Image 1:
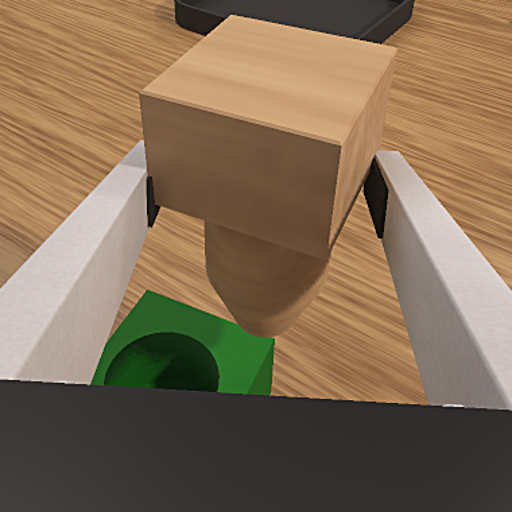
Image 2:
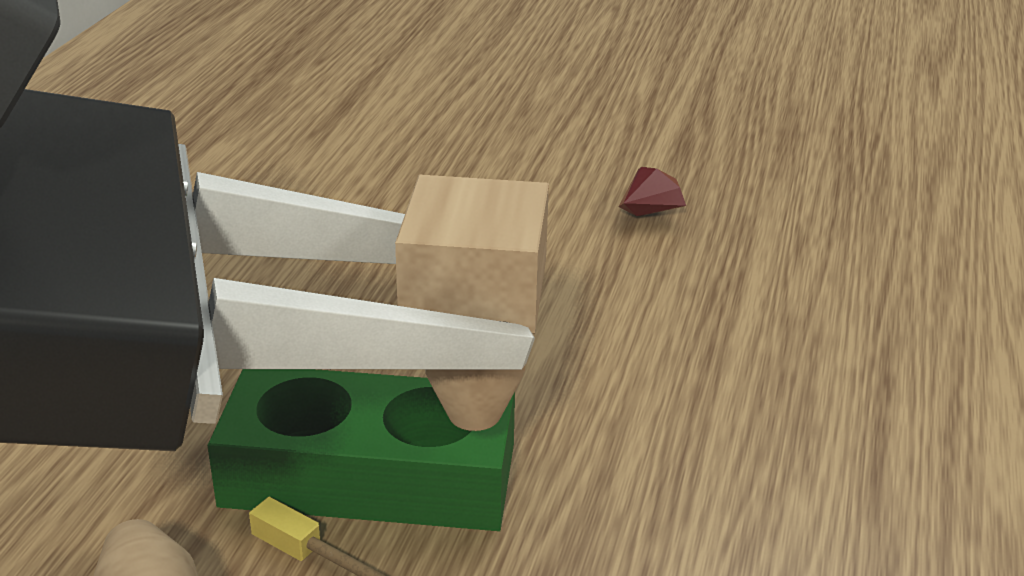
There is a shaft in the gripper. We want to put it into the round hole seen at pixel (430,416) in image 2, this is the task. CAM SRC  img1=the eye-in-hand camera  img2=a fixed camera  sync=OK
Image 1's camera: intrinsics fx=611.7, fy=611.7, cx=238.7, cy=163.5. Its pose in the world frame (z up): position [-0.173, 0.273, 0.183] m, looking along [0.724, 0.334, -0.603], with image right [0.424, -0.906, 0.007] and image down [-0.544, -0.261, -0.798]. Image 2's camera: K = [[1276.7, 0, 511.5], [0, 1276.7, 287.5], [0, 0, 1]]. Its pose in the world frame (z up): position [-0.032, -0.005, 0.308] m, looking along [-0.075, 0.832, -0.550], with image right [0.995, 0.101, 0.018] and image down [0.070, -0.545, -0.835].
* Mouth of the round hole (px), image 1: (161, 379)
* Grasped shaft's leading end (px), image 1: (264, 312)
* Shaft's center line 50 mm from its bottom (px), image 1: (271, 166)
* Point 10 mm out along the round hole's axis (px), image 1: (159, 358)
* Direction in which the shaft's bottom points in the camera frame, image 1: [-0.01, 0.80, 0.60]
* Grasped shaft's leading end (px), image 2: (474, 413)
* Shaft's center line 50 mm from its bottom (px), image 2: (475, 283)
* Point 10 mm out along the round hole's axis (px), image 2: (430, 393)
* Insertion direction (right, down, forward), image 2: [-0.02, 0.84, 0.55]
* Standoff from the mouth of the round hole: 21.4 mm
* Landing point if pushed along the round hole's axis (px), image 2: (474, 464)
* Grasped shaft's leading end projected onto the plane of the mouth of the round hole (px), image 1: (262, 359)

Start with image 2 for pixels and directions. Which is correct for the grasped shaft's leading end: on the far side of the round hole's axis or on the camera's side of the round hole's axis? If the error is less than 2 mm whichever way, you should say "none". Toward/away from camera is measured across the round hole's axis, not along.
Camera's side

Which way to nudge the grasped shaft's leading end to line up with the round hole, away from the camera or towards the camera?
Away

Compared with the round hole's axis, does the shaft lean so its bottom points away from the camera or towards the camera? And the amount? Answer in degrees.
0 deg

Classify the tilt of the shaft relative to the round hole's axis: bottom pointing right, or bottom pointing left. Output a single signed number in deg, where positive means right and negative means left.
0

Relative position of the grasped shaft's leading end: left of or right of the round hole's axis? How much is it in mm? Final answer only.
Right, 14.7 mm

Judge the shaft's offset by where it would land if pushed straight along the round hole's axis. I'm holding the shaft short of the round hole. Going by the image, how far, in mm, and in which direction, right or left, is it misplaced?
14.7 mm, right
